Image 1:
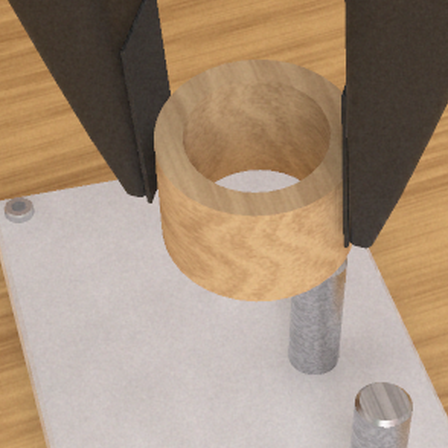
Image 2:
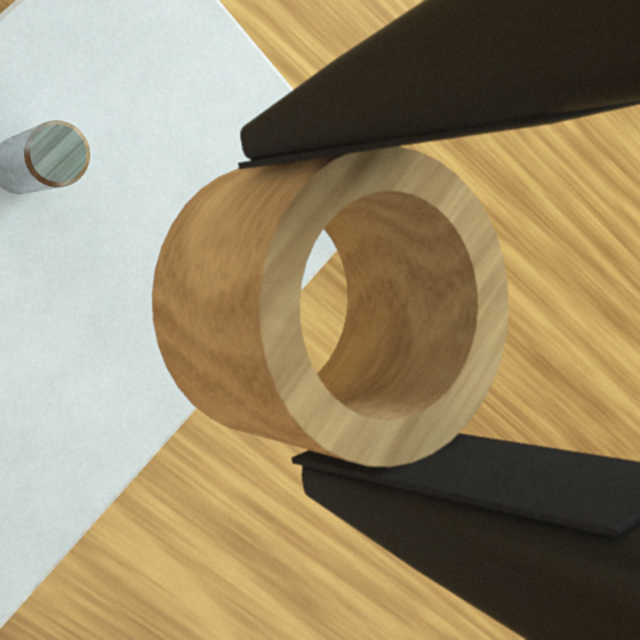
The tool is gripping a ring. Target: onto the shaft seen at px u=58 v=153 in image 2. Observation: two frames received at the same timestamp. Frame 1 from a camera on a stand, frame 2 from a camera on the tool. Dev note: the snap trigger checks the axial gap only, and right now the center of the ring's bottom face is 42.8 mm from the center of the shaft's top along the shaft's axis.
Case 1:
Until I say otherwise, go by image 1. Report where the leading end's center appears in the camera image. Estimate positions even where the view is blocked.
x=258, y=223
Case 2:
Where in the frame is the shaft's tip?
x=384, y=401
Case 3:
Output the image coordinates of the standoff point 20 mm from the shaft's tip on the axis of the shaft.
x=394, y=319
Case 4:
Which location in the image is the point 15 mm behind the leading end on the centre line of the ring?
x=256, y=158
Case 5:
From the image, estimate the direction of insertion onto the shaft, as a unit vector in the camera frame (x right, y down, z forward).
[0.05, 0.72, 0.69]
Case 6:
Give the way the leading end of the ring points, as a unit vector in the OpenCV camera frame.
[0.10, 0.62, 0.78]
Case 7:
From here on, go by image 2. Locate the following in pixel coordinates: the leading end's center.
x=270, y=298
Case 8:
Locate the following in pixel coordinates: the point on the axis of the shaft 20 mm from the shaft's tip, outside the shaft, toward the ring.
x=98, y=141
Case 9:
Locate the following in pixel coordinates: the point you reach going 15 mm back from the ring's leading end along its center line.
x=359, y=303
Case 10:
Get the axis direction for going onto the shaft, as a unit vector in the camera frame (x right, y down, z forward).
[-0.38, 0.01, 0.92]
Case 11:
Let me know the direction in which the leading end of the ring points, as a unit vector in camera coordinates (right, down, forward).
[-0.51, 0.03, 0.86]
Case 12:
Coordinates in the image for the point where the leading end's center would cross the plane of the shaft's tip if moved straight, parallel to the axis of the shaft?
x=142, y=281
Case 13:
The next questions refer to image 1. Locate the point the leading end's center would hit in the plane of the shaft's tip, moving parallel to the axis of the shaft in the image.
x=250, y=408
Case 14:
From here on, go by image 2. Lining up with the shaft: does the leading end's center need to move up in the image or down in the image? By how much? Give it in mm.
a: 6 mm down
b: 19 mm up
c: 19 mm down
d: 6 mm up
b
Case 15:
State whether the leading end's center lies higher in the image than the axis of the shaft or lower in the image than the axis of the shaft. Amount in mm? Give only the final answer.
19 mm lower
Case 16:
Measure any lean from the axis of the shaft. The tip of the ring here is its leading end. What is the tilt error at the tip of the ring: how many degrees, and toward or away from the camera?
8° toward the camera
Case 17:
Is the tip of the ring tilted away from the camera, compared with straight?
No
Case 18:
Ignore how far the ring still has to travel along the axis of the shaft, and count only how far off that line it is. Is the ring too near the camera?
No
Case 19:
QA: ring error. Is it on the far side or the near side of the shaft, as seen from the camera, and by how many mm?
Far side, 11 mm
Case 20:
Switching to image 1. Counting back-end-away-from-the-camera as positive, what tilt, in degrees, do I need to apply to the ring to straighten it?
8 degrees
